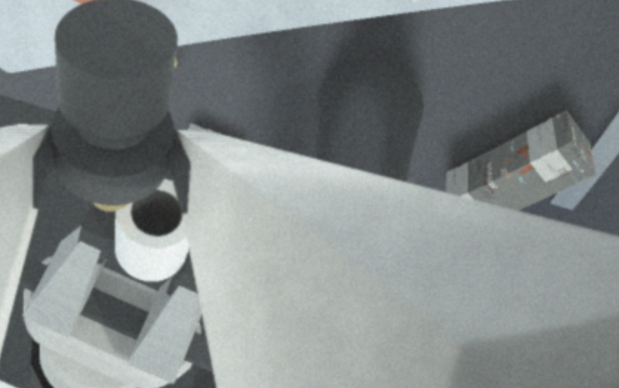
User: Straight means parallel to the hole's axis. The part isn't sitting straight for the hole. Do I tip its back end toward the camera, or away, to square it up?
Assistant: Toward
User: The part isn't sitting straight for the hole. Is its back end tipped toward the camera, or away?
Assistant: Away
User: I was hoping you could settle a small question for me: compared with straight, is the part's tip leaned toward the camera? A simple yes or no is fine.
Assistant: Yes
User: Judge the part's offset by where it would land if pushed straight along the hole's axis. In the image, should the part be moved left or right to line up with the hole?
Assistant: Right
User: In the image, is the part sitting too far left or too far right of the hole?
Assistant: Left
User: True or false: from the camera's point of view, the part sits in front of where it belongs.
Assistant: False
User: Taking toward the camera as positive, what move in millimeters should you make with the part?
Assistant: 3.1 mm
